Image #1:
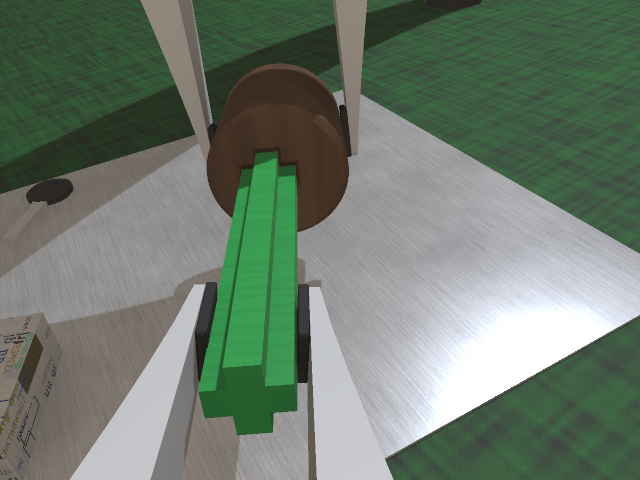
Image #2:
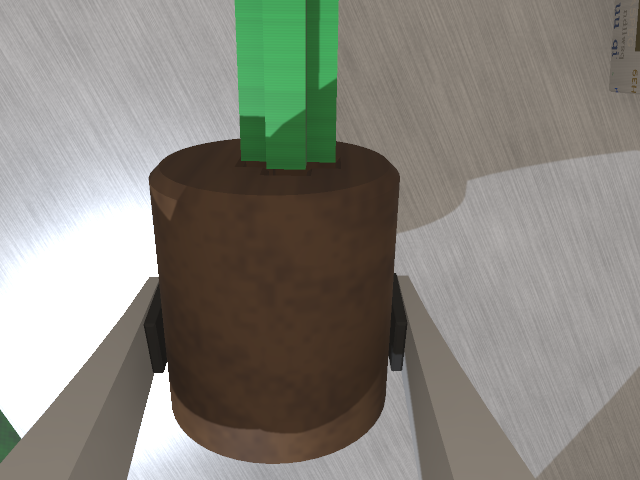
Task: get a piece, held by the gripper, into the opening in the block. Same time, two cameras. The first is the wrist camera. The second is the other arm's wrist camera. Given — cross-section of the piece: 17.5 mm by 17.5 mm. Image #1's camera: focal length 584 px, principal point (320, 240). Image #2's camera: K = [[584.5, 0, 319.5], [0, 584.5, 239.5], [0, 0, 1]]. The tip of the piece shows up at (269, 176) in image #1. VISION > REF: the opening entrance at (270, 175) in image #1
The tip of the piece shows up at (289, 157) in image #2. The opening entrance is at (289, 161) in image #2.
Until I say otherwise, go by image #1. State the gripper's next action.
It's lined up and straight, so guide it straight in.

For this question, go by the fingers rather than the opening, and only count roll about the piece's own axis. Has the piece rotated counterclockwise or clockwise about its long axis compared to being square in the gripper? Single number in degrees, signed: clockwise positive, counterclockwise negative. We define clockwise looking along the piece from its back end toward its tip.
-7
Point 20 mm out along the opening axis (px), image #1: (267, 203)
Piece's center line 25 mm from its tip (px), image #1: (266, 212)
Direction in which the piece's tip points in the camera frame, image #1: [-0.03, -0.51, 0.86]
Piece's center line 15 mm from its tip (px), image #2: (288, 76)
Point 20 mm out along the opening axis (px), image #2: (288, 52)
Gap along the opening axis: 0.9 mm
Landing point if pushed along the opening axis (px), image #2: (289, 161)
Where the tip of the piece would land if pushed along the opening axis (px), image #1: (269, 175)

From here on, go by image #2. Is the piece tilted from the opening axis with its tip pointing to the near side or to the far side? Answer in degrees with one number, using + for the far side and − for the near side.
0
